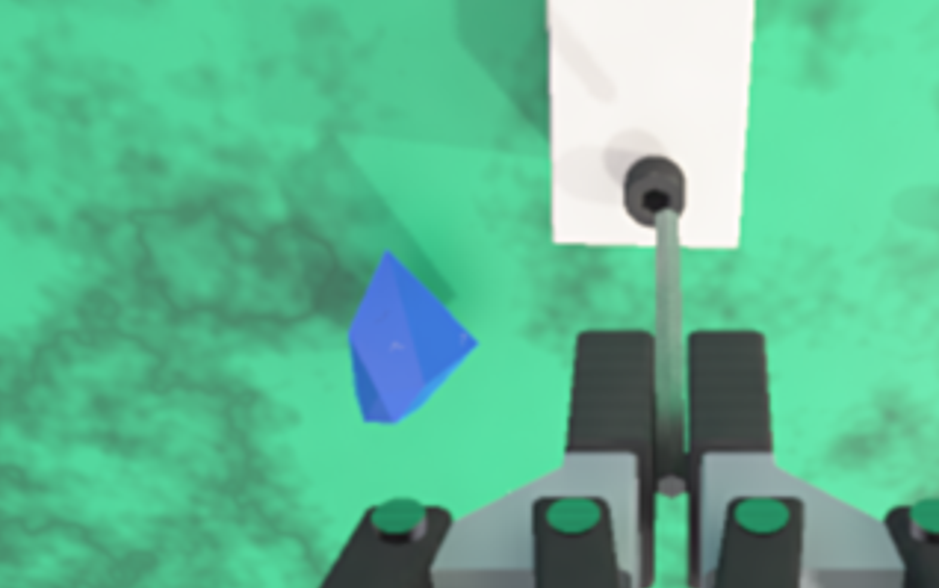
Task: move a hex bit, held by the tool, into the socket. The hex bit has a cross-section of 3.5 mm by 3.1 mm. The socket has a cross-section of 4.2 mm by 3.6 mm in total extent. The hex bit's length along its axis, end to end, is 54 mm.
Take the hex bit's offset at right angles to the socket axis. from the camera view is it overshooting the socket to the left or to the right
to the right
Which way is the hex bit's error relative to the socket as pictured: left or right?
Right
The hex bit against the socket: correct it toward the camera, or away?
away
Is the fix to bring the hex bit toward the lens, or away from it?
Away from the lens, 2.1 mm.
